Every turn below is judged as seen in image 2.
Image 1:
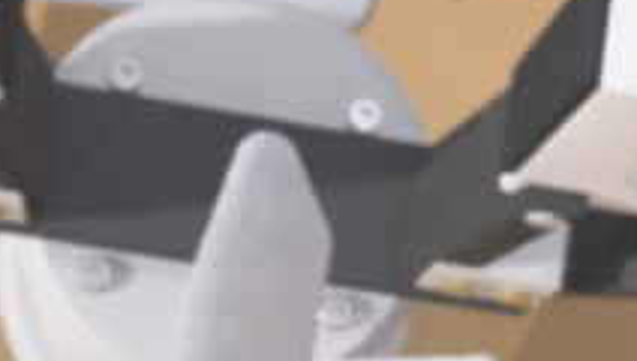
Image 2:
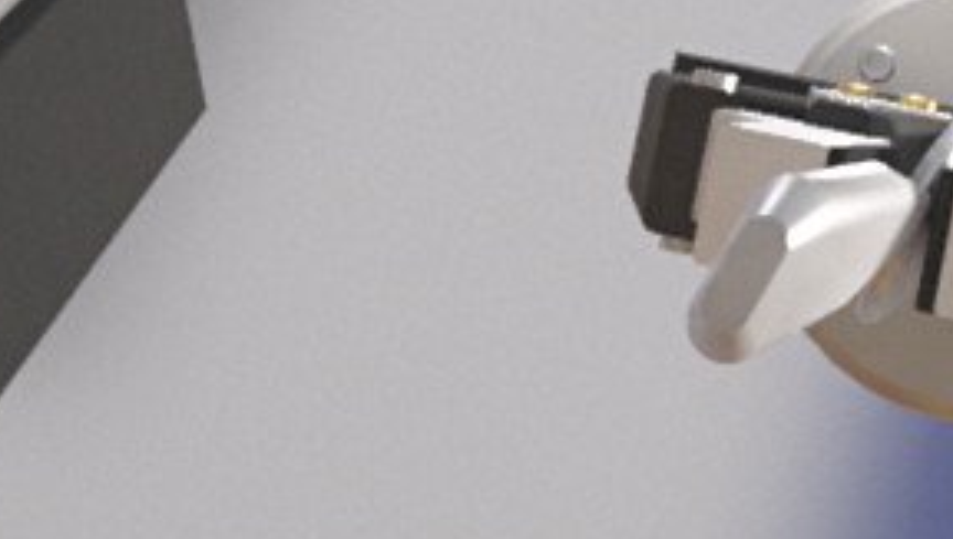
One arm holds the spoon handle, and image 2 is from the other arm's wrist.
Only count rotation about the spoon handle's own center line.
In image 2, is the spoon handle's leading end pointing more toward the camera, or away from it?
toward
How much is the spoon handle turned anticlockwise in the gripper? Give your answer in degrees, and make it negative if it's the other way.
-19
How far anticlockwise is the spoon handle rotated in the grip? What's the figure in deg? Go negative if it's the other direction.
-19
